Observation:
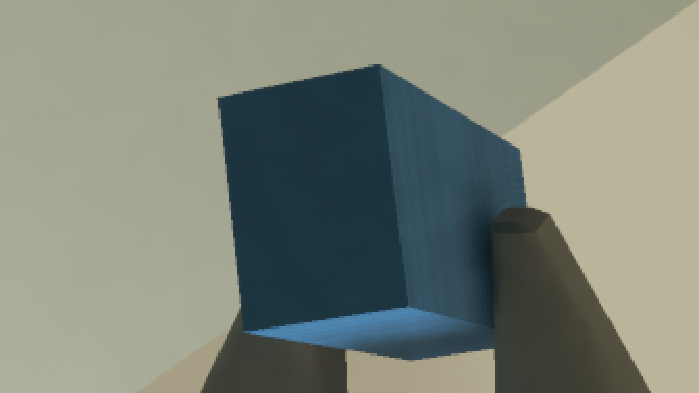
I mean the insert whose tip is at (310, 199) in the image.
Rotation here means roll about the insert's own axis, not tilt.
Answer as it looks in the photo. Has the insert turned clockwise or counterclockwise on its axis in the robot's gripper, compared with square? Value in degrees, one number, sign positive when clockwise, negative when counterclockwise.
-9

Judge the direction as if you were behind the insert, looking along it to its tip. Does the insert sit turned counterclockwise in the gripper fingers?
no

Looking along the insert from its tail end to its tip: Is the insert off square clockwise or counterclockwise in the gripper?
clockwise
